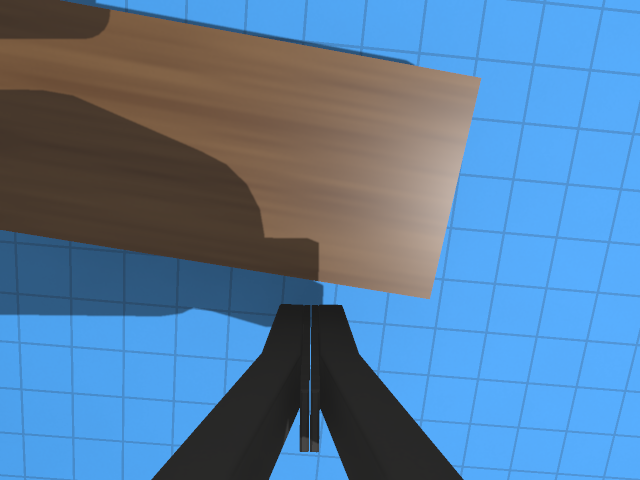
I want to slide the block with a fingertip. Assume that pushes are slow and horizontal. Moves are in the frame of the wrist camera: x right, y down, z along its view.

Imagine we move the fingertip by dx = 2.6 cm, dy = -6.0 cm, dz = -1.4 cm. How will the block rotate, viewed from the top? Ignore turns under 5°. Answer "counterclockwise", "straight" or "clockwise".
counterclockwise

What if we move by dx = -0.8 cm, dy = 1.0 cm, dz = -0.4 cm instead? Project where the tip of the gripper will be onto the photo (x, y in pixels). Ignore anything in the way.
(280, 370)
